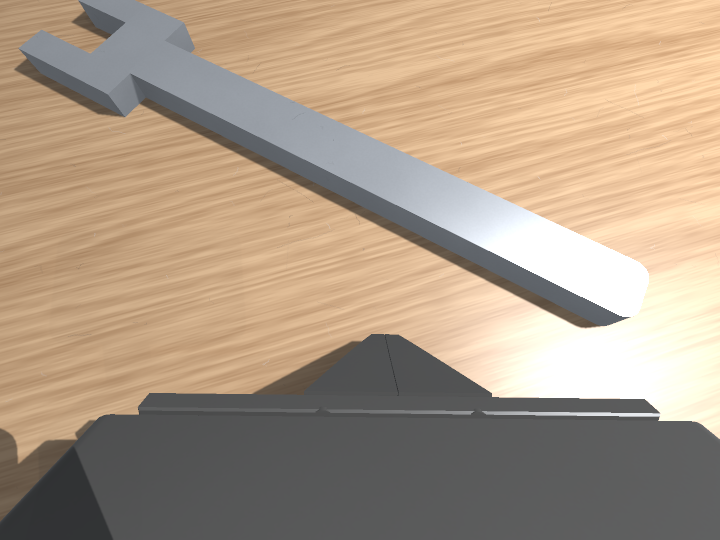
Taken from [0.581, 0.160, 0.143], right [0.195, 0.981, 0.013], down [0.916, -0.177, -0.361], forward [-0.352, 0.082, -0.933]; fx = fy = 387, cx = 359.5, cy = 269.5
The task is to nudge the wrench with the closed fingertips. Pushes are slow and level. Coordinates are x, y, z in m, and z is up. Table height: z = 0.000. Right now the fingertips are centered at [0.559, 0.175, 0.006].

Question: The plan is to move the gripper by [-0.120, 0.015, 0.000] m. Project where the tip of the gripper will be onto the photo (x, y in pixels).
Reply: [360, 83]

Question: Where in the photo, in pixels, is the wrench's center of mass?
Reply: [285, 133]

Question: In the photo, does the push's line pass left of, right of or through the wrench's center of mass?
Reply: Right of it

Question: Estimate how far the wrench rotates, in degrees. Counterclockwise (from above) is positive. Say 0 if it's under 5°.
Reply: 26
